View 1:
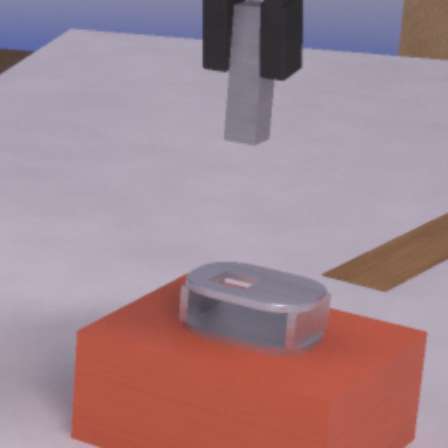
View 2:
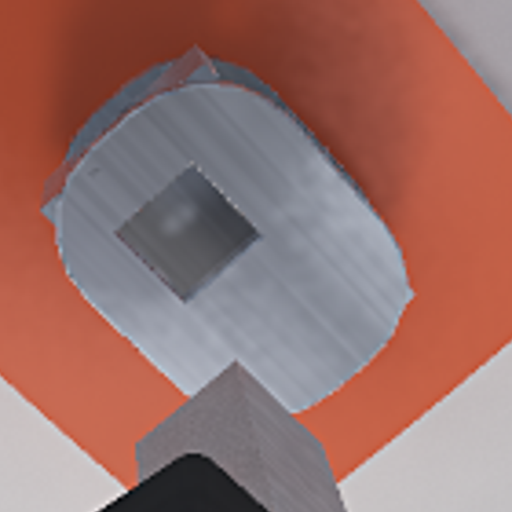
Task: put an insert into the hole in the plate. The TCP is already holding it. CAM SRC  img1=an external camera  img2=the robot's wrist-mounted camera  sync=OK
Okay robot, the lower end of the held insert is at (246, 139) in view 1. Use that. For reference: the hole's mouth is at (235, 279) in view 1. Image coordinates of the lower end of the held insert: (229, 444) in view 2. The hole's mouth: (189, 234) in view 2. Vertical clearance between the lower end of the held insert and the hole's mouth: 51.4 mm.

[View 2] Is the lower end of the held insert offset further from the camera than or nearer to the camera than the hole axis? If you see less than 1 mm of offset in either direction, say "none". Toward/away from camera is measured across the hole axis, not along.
none
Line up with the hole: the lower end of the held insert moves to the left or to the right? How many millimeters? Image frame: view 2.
1 mm right
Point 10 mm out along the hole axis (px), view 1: (237, 252)
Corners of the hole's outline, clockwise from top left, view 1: (210, 280), (227, 270), (260, 278), (244, 288)
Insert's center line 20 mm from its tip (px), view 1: (251, 83)
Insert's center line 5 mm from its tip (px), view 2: (236, 475)
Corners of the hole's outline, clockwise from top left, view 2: (116, 232), (193, 164), (261, 236), (185, 301)
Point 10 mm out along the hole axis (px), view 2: (195, 263)
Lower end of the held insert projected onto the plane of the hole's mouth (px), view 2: (185, 238)
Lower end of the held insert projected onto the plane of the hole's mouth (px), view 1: (234, 279)
